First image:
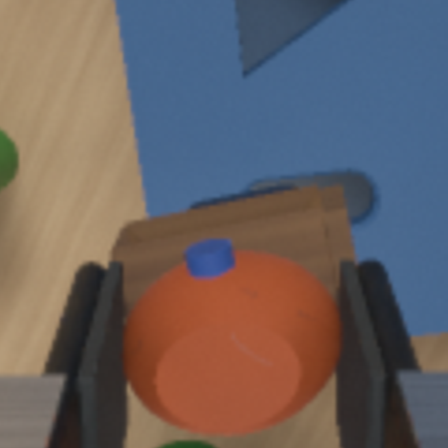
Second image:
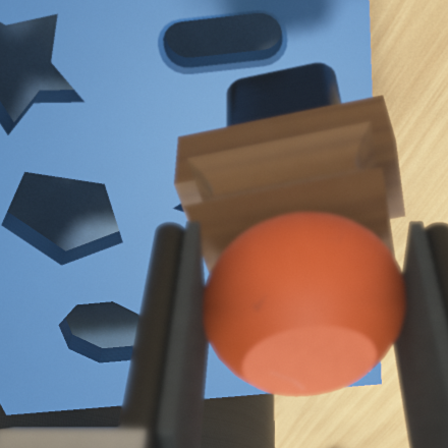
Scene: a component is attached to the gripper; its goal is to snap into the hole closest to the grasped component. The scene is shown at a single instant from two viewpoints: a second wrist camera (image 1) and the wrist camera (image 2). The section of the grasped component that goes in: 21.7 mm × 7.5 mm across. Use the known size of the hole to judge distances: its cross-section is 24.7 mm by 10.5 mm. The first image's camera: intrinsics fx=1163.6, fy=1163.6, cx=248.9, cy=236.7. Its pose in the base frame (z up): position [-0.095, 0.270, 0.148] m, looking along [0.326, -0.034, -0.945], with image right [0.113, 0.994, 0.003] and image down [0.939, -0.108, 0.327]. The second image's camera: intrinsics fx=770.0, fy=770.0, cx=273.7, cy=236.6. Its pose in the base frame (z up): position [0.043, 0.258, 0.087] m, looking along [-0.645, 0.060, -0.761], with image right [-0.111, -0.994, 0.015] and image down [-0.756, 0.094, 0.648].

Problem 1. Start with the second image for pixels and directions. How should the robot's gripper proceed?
Roll the component 6° clockwise, as seen from its back end. Move the component 11.9 mm to the left and 2.5 mm toward the viewer. Then push it straight in.
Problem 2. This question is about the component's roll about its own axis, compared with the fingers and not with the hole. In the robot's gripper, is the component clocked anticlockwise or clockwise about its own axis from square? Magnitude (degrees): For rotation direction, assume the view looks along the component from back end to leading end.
12° anticlockwise
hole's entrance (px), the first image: (308, 205)
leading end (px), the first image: (245, 211)
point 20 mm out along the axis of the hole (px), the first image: (314, 240)
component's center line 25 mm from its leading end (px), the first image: (240, 257)
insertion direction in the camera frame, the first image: [0.00, -0.33, 0.94]
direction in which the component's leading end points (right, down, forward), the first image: [0.03, -0.31, 0.95]
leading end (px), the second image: (281, 86)
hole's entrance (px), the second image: (222, 43)
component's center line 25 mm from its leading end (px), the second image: (288, 161)
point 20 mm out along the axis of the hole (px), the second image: (218, 92)
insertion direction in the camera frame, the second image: [-0.02, -0.65, 0.76]
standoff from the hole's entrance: 12.7 mm
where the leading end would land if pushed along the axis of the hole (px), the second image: (279, 55)
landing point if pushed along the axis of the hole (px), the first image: (245, 190)
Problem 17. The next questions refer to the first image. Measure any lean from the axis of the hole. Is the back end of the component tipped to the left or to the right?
left
